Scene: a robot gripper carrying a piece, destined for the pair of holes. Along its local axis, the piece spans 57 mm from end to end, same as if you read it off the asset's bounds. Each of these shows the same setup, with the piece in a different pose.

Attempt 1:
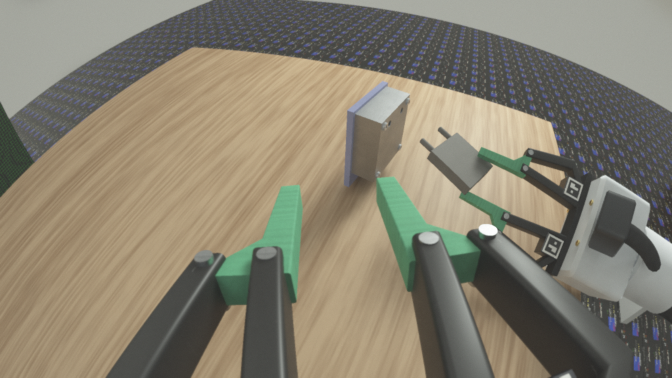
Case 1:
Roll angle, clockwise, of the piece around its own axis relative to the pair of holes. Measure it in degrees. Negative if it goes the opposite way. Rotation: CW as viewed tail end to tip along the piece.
-4

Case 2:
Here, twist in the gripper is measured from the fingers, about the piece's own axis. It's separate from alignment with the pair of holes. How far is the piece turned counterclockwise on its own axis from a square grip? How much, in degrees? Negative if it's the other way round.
-31

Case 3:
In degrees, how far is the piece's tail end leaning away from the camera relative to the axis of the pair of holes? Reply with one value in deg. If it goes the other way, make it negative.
-7

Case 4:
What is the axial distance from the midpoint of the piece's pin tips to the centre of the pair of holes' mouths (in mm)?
33 mm

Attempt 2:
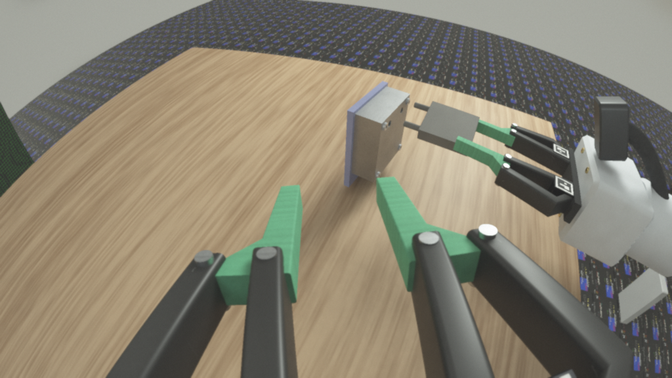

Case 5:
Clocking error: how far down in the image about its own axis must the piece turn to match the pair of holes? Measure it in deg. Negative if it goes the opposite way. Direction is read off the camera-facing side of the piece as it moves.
-11

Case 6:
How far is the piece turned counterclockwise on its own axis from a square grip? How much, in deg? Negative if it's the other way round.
17

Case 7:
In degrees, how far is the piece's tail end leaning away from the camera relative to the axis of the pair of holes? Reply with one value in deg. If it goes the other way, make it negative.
3

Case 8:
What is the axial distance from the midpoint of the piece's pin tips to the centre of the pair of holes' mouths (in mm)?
11 mm
